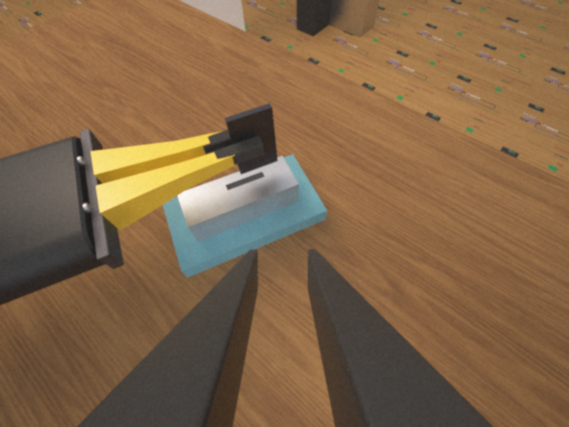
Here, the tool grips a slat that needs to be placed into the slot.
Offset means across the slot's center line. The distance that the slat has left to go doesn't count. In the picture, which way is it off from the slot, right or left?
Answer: right
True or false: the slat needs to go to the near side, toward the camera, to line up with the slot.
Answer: True
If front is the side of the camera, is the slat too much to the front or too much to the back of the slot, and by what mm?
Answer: Too much to the back, 2 mm.
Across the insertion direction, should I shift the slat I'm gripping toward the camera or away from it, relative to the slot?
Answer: I should shift it toward the camera.
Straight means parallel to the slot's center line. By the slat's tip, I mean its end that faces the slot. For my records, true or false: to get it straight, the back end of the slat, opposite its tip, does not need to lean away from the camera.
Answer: True
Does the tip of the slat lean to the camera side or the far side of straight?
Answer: It leans to the camera side, by 3°.
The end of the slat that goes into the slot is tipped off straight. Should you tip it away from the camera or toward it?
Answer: away
